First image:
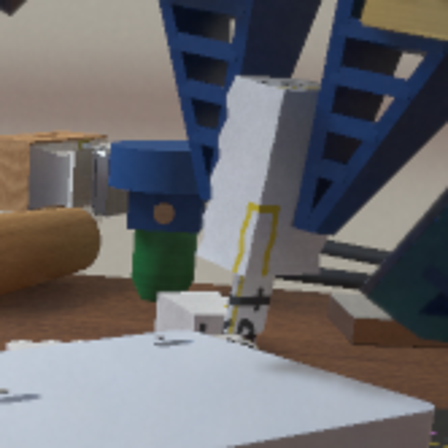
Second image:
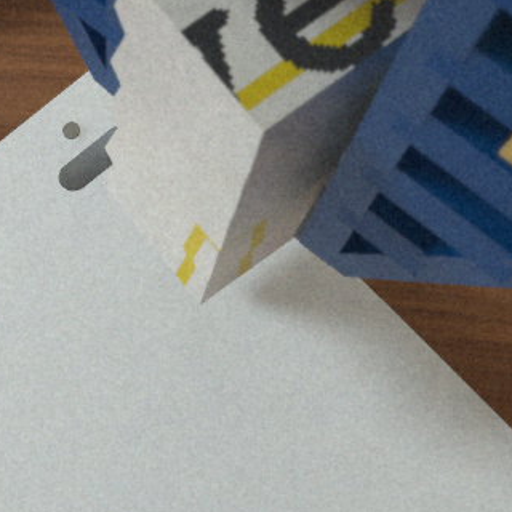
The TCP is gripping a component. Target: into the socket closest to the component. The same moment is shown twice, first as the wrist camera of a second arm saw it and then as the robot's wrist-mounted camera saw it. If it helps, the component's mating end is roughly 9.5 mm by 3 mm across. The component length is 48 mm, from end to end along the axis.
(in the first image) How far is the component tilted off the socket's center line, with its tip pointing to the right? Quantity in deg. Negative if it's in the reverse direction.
-6
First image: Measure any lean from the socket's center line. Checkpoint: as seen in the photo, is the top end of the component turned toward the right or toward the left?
right
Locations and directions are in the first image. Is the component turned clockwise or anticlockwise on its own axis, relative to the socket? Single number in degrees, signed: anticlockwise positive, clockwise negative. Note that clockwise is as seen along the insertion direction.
-3
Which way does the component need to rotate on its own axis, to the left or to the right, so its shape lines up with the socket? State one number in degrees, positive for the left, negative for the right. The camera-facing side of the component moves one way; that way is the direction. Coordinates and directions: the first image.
-3
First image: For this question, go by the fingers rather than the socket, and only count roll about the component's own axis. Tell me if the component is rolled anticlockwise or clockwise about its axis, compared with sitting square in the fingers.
Clockwise
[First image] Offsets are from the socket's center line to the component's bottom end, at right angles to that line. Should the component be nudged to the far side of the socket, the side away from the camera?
Yes
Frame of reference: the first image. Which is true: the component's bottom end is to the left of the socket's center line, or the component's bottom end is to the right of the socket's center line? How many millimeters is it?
Right, 13.5 mm
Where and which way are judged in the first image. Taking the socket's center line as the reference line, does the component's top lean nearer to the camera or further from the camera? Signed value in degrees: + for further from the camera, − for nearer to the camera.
-4
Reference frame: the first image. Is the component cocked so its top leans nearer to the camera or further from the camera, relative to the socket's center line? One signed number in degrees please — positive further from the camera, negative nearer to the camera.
-4
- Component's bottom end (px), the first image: (242, 331)
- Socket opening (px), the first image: (174, 342)
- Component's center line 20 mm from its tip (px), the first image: (264, 233)
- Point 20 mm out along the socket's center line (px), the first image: (181, 248)
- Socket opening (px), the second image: (96, 158)
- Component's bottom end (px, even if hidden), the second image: (214, 235)
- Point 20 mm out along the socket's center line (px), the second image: (79, 60)
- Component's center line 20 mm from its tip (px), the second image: (242, 156)
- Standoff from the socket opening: 6.0 mm
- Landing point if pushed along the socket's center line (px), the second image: (214, 258)
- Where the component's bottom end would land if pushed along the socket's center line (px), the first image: (239, 361)
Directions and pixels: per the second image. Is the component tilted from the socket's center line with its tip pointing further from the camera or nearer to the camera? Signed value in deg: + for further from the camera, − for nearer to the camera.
5
